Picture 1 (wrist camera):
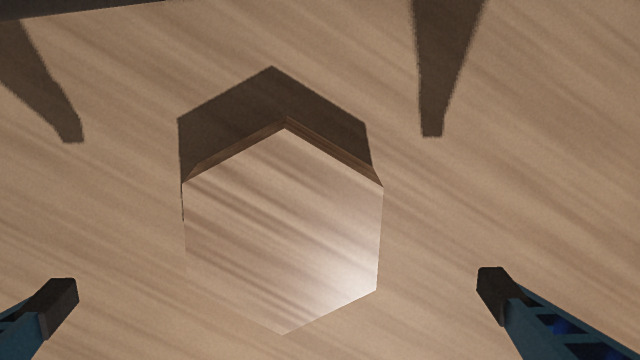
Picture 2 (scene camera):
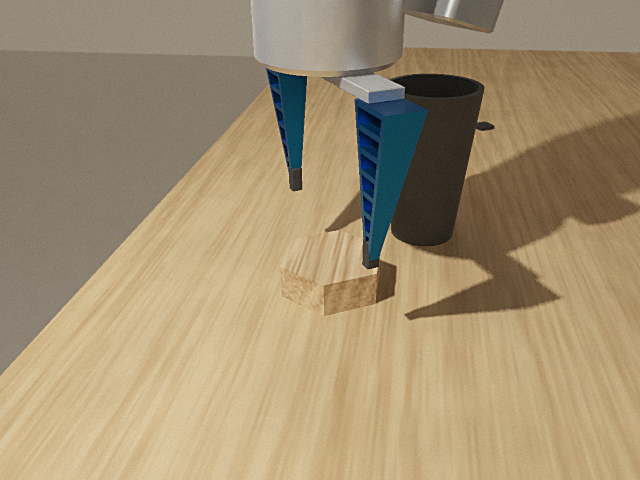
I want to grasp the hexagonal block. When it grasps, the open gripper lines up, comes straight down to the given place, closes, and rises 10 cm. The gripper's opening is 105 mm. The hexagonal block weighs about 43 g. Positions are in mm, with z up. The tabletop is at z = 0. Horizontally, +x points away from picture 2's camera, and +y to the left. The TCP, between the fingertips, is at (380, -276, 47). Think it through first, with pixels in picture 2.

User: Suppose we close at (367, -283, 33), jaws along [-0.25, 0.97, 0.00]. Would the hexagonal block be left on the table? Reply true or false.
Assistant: Open fingertips: (256, 264) and (420, 242)
Their height above the table: 33 mm
Way in: clear.
Between the pads: nothing. They close 10 mm short of it.
Answer: true
